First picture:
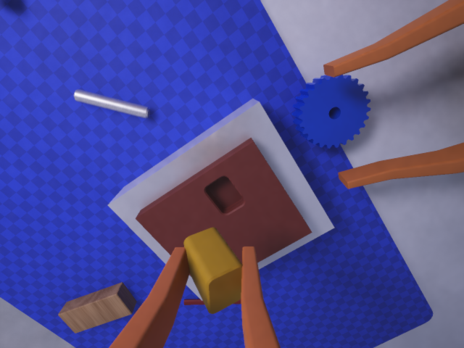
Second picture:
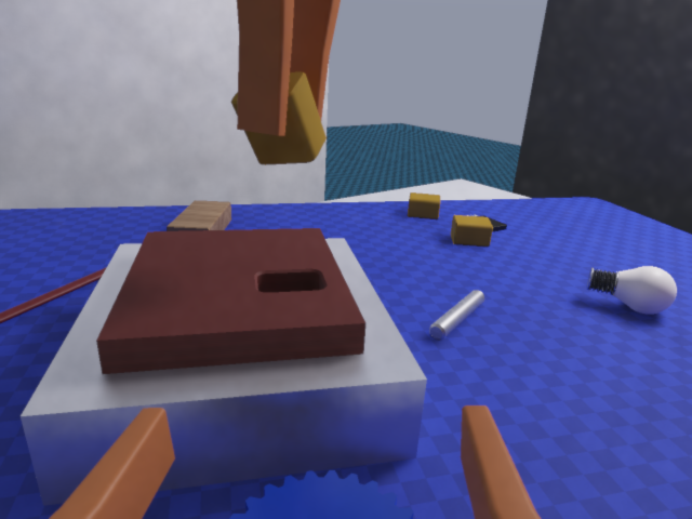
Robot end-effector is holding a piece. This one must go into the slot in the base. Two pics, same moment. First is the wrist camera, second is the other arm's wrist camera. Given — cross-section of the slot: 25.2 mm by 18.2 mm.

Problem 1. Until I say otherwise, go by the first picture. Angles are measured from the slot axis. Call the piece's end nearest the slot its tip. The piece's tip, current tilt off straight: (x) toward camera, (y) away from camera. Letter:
x

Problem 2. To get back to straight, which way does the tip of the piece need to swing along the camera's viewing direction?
Away from the camera

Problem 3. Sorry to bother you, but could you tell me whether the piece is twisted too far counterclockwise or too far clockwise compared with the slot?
Clockwise

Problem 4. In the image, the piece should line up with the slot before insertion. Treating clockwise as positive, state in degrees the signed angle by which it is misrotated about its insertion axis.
+30.7°

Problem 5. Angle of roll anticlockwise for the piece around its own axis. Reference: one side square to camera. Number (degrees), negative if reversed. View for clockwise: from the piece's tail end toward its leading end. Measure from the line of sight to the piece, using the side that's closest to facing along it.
-17.1

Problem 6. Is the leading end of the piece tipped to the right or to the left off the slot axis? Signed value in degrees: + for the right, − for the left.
-27.2

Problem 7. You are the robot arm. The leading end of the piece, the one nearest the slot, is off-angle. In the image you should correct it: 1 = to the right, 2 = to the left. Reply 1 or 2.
1

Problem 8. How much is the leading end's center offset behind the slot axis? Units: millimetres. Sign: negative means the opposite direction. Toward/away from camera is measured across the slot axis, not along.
7

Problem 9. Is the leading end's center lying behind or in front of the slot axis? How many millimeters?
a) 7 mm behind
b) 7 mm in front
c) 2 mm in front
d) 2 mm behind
a
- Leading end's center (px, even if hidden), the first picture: (201, 248)
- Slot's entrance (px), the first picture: (225, 196)
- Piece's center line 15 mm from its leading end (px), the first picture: (214, 270)
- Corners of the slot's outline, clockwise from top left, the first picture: (203, 189), (225, 175), (246, 202), (224, 216)
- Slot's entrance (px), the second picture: (290, 280)
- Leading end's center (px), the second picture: (293, 151)
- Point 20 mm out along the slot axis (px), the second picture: (290, 231)
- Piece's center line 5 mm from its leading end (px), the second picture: (288, 140)
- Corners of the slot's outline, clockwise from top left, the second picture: (256, 271), (318, 269), (326, 288), (258, 292)
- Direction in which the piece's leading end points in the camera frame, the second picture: [0.25, 0.69, 0.68]
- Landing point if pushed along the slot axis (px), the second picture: (292, 265)
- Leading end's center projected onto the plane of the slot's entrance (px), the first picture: (206, 204)

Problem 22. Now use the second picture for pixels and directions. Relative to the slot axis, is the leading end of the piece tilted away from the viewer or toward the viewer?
Away

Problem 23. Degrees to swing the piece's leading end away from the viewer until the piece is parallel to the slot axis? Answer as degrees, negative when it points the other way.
-20.8
